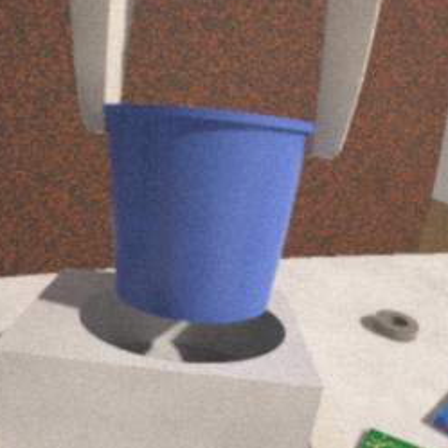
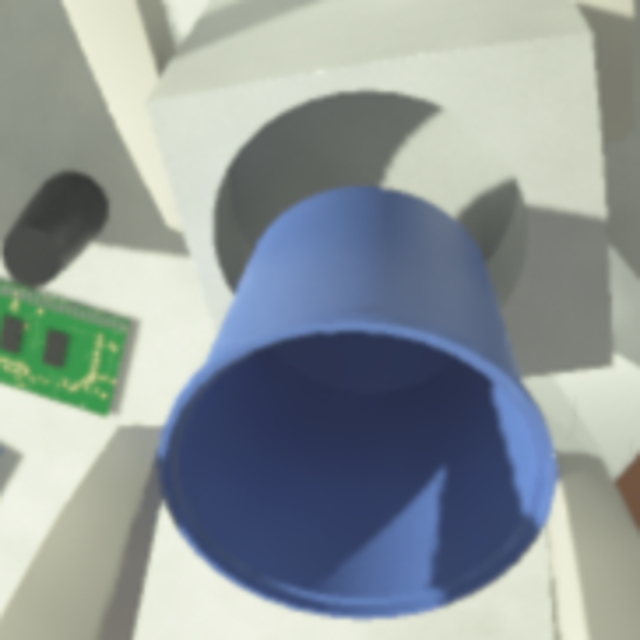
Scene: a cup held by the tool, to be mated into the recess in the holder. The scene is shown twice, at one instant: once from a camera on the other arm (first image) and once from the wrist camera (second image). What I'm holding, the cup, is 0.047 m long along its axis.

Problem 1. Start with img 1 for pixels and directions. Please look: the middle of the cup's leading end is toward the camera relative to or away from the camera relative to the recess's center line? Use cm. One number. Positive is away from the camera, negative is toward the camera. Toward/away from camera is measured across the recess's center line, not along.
0.9

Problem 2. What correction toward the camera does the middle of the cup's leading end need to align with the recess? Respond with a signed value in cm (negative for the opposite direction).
0.9

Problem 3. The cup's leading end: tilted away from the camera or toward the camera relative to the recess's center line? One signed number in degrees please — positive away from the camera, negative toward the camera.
1

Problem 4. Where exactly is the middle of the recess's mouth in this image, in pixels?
(182, 316)

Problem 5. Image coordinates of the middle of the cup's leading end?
(192, 293)

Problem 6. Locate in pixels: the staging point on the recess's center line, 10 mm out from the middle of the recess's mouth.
(186, 278)

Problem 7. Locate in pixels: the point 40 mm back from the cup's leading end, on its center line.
(207, 138)

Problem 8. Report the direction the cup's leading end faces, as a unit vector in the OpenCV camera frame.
[-0.07, 0.91, 0.40]

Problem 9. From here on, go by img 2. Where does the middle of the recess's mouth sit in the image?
(369, 239)

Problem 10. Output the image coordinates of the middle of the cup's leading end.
(367, 296)

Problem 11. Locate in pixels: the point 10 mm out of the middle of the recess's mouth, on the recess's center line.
(367, 270)

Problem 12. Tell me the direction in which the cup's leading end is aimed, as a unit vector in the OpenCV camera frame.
[0.06, -0.59, 0.81]

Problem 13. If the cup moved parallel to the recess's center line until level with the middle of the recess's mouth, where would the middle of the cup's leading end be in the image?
(368, 285)

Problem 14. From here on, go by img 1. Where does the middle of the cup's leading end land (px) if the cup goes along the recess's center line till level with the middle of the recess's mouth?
(191, 305)
